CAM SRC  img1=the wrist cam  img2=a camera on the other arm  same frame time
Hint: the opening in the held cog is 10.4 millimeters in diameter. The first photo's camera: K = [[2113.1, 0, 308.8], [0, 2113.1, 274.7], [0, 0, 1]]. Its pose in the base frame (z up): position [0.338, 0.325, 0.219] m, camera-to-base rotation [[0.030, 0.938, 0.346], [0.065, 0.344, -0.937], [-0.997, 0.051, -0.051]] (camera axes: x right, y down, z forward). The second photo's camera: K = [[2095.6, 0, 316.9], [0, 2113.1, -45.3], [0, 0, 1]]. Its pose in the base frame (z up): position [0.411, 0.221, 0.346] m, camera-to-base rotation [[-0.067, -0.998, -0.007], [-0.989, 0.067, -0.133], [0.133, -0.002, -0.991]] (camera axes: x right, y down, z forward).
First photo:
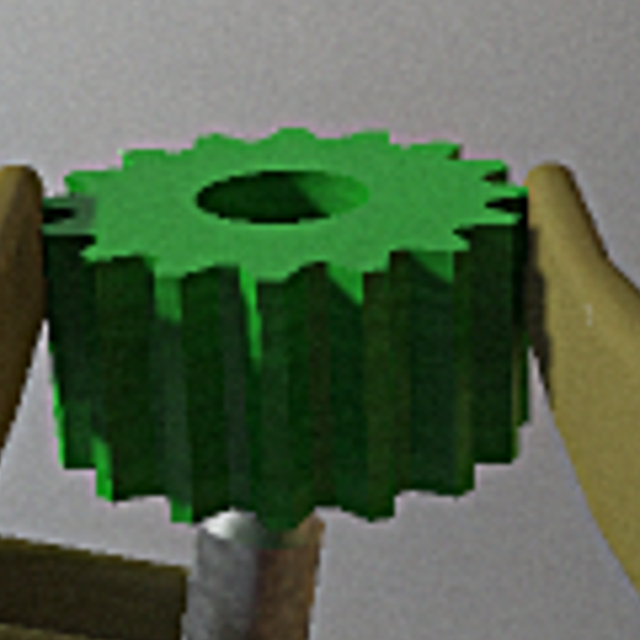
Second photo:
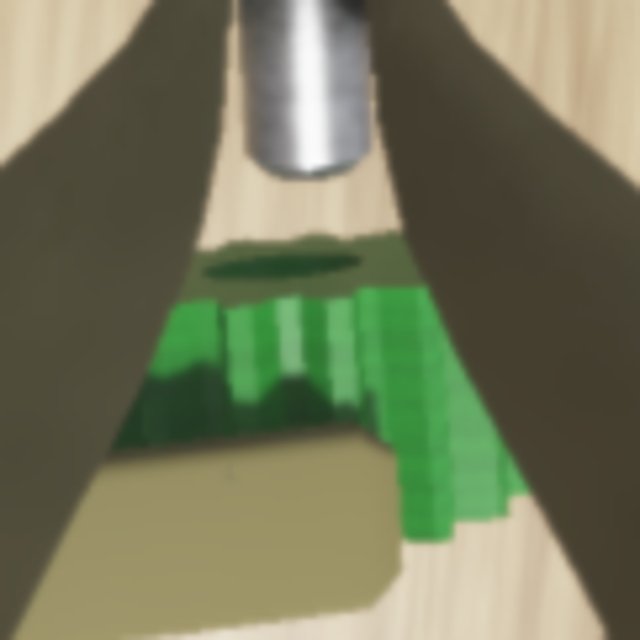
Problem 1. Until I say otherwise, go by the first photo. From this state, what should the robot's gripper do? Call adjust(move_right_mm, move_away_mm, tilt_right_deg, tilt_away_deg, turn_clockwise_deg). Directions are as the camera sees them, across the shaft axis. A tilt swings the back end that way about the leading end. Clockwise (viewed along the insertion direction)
adjust(-1.1, 1.8, 9, 1, 0)

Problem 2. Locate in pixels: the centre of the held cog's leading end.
[292, 423]

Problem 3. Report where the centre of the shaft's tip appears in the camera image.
[264, 500]

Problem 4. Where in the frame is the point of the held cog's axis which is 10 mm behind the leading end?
[285, 270]

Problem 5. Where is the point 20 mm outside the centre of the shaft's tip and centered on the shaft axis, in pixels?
[304, 201]

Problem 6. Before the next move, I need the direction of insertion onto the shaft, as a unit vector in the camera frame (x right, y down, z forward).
[-0.13, 0.93, 0.33]

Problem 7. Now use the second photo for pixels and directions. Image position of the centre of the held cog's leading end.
[282, 266]

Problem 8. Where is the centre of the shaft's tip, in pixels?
[309, 169]

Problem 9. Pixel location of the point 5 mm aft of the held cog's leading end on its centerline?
[288, 345]

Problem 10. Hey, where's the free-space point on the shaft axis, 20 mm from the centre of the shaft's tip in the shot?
[323, 475]

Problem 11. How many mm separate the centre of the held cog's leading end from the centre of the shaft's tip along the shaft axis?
6 mm

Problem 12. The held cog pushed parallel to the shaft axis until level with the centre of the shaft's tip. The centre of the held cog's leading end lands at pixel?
[277, 168]

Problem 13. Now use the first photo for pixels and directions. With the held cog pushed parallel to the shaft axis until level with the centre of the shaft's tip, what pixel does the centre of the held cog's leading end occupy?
[279, 515]

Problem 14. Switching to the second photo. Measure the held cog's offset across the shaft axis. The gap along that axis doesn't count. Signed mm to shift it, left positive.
-2 mm

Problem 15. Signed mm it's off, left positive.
2 mm
